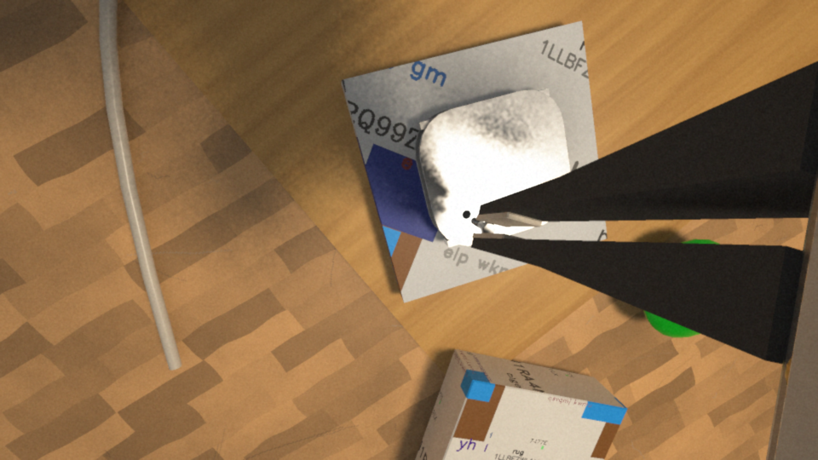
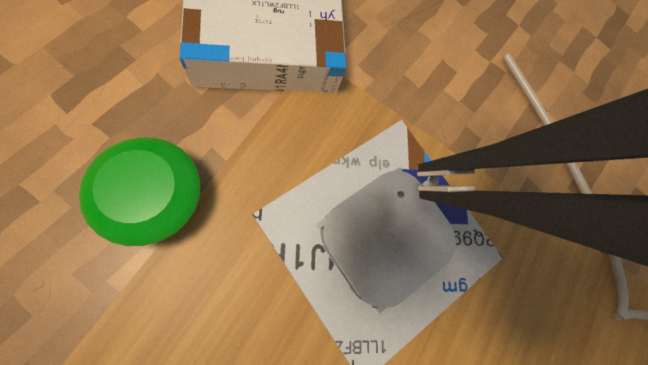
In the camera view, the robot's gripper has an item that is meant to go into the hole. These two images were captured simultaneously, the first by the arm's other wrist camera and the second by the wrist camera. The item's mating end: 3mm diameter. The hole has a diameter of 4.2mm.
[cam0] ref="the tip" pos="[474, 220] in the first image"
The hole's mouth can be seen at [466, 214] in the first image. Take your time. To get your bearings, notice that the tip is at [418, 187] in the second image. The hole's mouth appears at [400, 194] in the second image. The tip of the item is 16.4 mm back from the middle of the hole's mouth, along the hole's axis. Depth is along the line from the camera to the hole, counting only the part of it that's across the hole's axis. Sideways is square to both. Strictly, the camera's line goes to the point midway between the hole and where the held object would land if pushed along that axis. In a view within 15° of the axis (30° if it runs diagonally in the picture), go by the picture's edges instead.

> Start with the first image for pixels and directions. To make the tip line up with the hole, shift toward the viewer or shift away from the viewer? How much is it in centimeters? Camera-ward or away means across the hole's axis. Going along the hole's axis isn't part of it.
Away, 0.2 cm

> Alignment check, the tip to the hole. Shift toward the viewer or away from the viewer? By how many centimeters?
Away, 0.2 cm
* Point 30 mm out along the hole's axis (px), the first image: [492, 230]
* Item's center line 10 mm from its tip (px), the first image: [482, 226]
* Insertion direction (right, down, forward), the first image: [-0.18, -0.23, 0.96]
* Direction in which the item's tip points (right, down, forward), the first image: [-0.18, -0.22, 0.96]
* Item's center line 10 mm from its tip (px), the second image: [427, 183]
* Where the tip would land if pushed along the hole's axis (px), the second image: [405, 194]
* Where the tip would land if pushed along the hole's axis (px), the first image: [461, 212]
